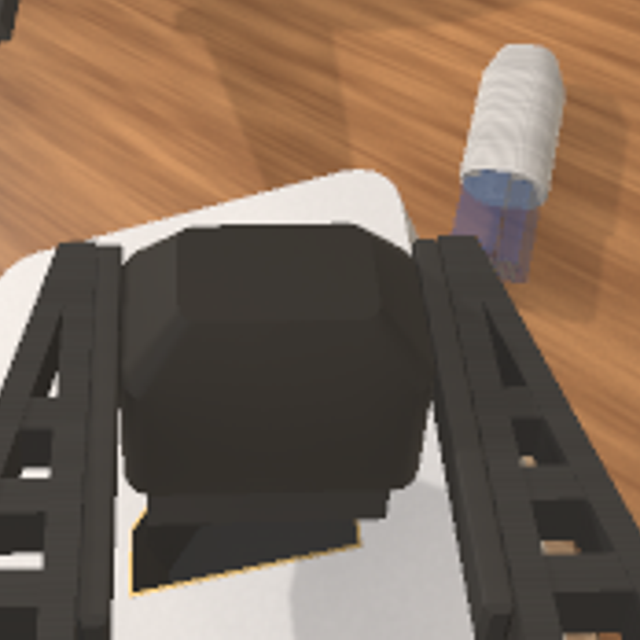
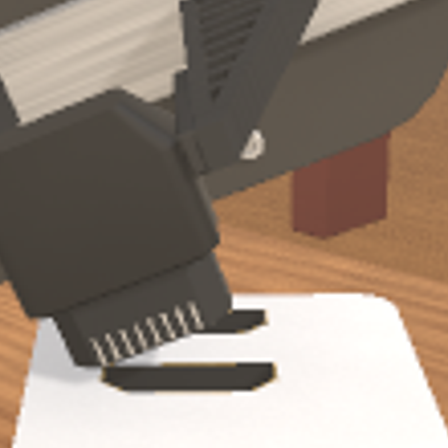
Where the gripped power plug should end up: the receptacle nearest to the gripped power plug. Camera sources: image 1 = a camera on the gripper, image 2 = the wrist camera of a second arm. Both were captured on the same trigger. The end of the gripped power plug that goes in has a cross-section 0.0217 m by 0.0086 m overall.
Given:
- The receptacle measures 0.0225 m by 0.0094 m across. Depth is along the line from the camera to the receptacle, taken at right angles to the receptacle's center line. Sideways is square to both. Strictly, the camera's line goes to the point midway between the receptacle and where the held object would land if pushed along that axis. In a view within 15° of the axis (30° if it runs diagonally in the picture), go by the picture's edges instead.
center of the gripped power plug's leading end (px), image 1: [264, 476]
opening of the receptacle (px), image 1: [241, 516]
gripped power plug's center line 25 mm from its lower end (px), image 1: [274, 307]
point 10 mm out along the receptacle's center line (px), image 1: [205, 466]
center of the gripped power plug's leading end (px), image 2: [154, 335]
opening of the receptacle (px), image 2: [189, 377]
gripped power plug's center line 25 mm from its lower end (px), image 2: [73, 156]
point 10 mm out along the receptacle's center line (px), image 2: [188, 304]
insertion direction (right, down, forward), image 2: [-0.01, 0.88, 0.47]
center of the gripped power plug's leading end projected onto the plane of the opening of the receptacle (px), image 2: [155, 378]
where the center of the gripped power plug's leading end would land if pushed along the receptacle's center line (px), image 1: [283, 505]
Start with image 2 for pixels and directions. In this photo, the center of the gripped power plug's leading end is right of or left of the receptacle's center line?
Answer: left
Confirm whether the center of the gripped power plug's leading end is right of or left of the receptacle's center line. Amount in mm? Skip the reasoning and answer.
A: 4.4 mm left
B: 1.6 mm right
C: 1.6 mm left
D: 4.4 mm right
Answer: A
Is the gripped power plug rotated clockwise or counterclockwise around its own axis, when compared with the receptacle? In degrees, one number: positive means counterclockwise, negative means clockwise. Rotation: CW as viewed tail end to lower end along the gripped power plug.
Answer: 0
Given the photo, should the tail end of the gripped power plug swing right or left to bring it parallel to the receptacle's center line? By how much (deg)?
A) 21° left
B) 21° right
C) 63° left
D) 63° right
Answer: B
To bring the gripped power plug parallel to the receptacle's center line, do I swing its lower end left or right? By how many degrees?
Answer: left, 21°
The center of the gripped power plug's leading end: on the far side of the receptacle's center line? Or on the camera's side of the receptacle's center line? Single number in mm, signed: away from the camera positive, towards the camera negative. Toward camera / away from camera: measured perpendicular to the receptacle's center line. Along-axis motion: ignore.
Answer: -0.1
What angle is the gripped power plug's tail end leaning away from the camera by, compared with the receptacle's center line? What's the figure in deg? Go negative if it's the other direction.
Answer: -3
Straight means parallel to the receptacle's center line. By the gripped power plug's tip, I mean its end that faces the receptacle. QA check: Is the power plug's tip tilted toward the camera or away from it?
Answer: The tip is tilted 3° away from the camera.
